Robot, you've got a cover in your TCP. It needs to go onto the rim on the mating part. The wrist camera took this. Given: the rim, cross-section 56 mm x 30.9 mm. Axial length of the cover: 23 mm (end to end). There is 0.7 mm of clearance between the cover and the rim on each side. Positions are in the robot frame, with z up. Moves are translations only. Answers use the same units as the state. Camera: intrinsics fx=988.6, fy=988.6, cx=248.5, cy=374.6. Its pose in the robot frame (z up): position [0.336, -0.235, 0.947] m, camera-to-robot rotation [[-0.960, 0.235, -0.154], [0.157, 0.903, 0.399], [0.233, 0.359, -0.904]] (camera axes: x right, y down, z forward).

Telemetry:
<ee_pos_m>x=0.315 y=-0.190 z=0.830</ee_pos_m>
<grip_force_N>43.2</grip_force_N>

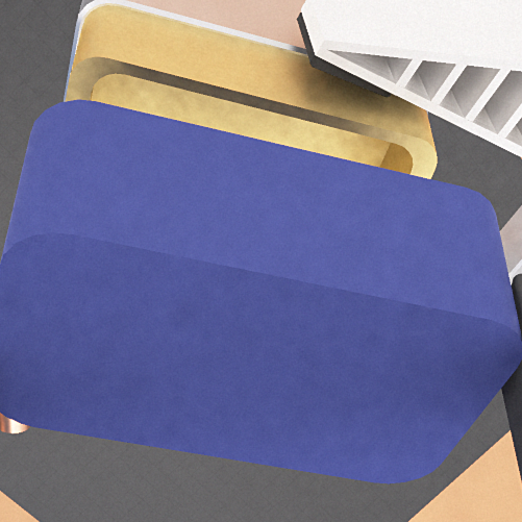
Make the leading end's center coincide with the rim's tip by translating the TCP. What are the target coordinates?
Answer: x=0.311 y=-0.193 z=0.808

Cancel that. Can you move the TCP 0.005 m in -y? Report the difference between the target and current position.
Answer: x=0.000 y=-0.005 z=0.000
